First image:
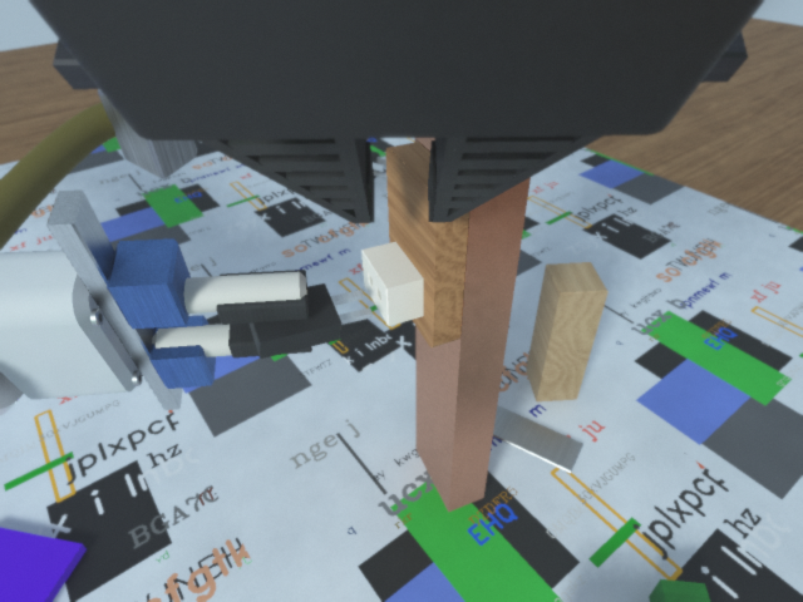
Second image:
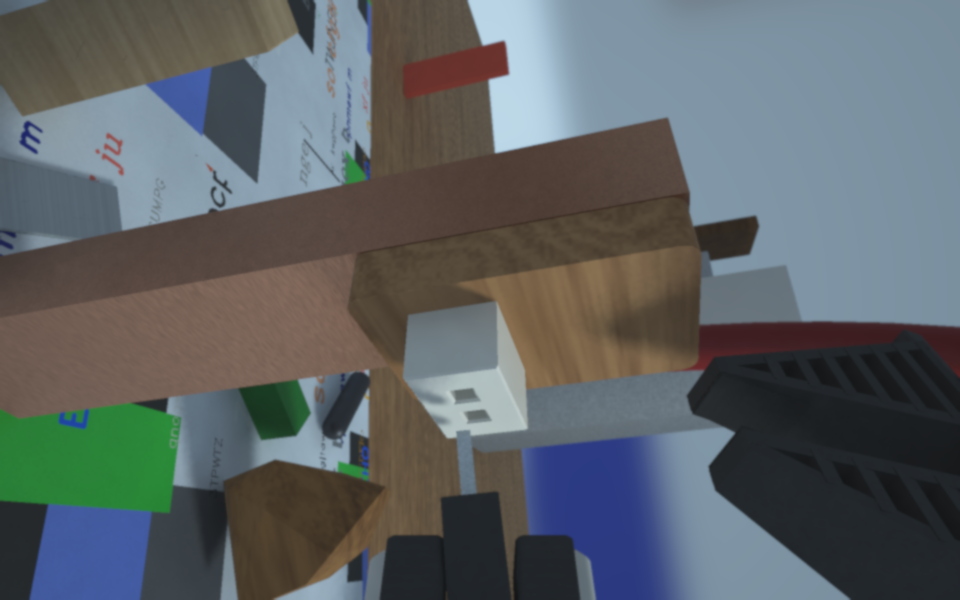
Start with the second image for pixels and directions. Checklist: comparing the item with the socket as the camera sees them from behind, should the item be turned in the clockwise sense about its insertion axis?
No
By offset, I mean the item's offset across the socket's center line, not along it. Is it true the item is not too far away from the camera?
No
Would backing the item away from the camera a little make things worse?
Yes
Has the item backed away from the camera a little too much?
Yes
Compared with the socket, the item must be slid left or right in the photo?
Right
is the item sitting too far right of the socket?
no
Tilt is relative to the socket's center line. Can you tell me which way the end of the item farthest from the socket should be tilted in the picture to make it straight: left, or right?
Left
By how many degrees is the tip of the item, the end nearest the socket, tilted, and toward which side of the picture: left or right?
6° to the left
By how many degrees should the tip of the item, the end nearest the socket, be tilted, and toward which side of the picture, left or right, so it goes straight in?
6° to the right
